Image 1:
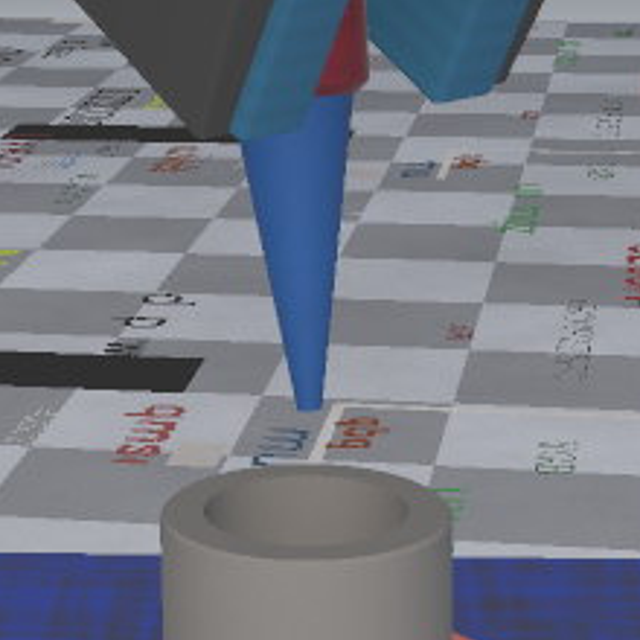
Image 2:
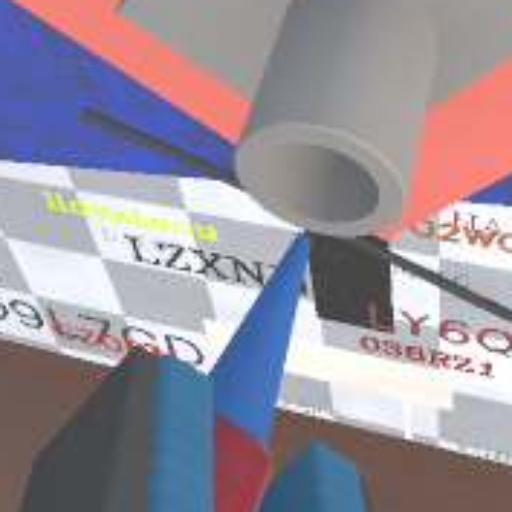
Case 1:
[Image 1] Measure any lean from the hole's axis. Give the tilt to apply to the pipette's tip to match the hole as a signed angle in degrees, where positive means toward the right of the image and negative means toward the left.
-3°
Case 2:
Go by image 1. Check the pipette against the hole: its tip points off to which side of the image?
Right
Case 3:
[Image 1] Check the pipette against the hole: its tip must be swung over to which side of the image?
Left
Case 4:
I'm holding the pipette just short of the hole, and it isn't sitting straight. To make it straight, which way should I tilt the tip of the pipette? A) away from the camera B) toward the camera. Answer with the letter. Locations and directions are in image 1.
A
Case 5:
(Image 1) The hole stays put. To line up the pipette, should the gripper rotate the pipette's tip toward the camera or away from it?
Rotate the tip 8° away from the camera.
